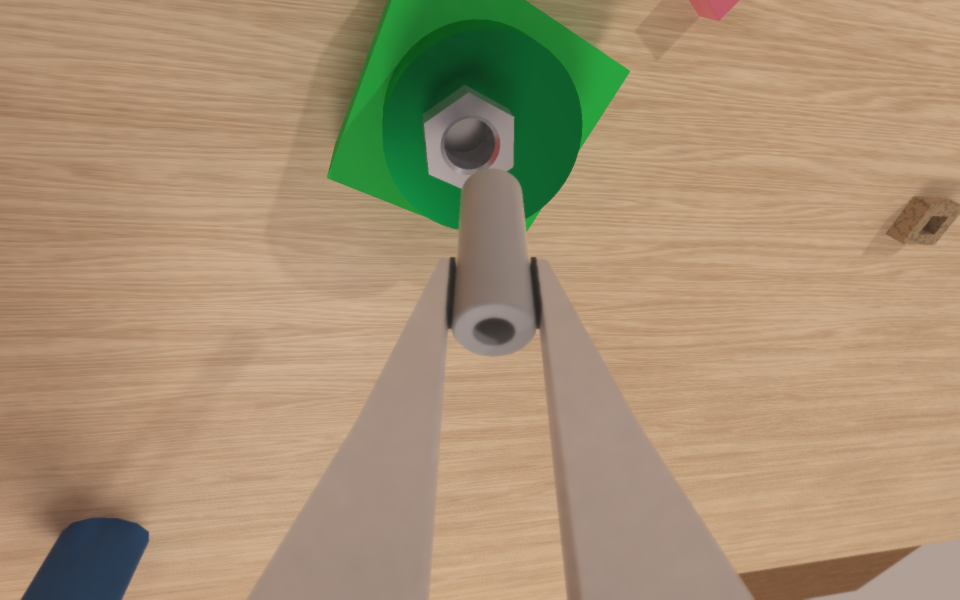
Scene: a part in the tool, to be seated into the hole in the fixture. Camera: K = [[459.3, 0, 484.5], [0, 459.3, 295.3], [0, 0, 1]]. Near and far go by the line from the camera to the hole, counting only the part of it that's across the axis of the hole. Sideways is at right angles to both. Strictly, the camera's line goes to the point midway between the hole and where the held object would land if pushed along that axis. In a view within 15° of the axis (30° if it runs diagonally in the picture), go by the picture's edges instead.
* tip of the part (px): [491, 196]
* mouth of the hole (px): [470, 146]
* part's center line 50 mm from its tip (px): [493, 324]
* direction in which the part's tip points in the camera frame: [0.00, -0.71, 0.71]
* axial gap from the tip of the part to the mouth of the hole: 40.4 mm
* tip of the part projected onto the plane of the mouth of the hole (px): [471, 147]
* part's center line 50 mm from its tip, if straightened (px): [535, 301]
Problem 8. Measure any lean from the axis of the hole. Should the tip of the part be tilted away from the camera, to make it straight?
Yes
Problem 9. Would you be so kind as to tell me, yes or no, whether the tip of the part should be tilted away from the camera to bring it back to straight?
Yes
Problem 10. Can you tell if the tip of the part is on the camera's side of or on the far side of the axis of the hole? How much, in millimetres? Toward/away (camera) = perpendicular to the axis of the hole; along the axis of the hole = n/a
far side, 0.3 mm
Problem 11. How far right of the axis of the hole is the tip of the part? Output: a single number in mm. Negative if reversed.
0.1
